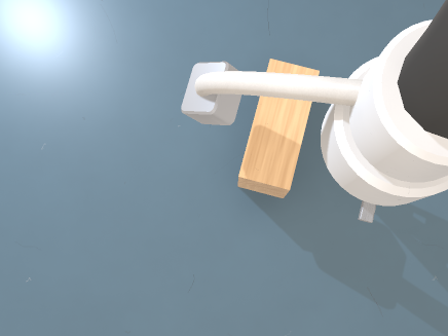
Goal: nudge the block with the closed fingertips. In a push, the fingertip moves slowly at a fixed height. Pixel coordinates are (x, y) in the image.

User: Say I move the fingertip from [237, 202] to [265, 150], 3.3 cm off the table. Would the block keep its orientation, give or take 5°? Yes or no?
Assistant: Yes
